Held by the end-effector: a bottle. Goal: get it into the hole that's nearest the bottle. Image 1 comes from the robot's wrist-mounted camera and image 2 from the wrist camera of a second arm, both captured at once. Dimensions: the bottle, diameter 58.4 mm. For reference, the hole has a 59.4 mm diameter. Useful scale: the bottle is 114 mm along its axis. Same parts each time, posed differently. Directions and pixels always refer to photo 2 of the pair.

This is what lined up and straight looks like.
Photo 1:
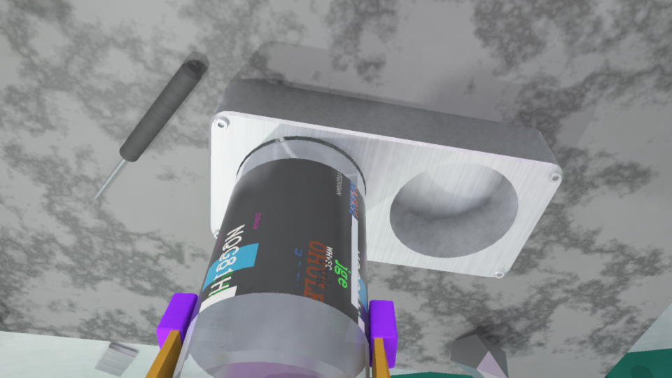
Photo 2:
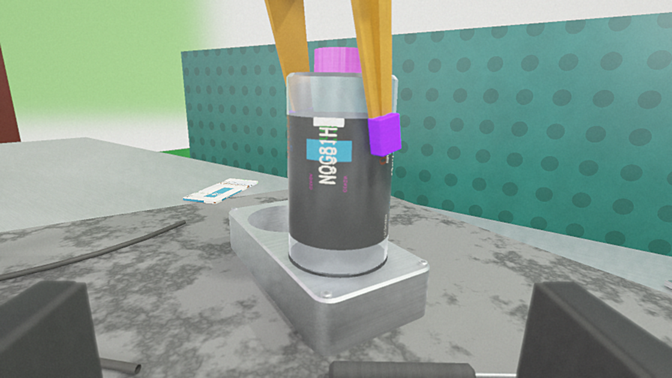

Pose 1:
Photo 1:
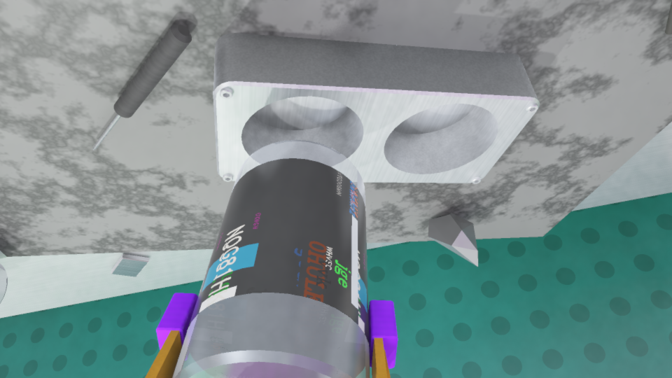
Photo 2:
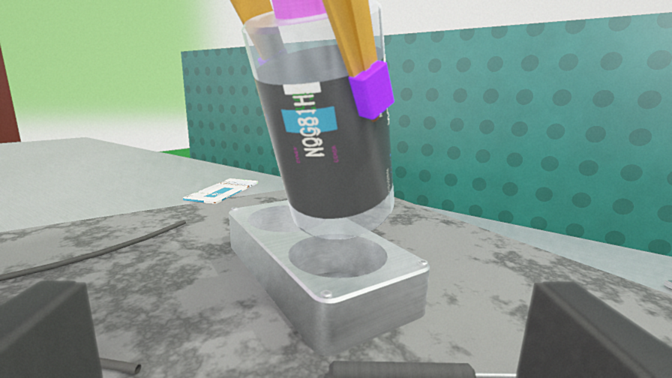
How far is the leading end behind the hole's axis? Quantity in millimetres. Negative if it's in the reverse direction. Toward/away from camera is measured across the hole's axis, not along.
-2
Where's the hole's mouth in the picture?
[337, 253]
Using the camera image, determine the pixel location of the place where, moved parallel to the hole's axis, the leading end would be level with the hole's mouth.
[341, 254]

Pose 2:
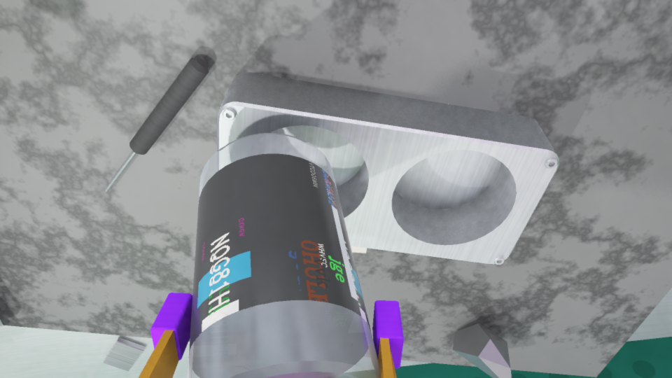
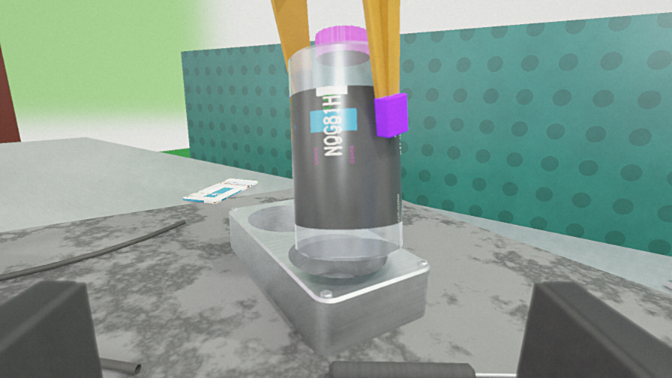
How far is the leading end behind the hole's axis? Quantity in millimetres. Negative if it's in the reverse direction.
-16
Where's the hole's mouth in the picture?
[337, 253]
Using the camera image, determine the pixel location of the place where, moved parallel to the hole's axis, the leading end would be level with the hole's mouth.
[348, 265]

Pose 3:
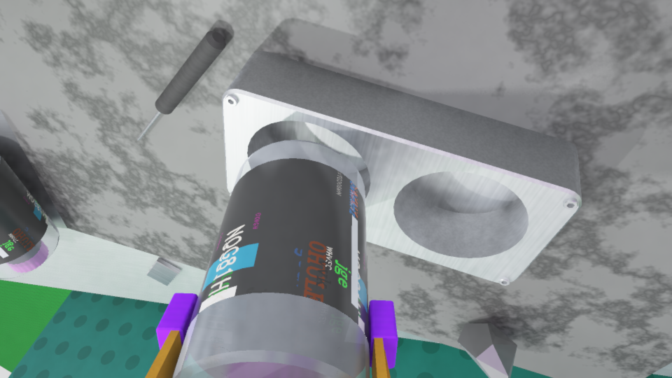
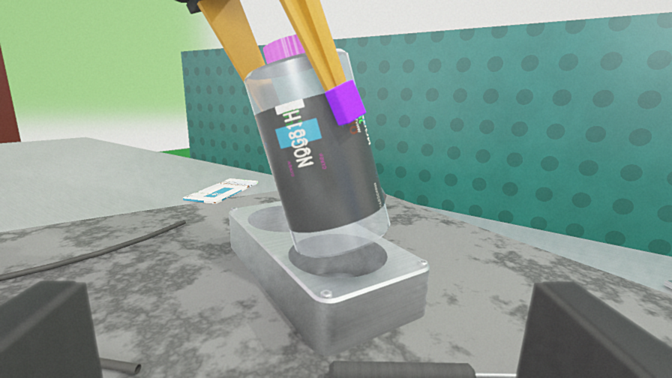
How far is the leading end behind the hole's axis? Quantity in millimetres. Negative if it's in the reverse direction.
+2
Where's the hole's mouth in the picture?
[337, 253]
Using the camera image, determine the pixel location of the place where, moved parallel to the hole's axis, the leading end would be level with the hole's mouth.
[342, 251]
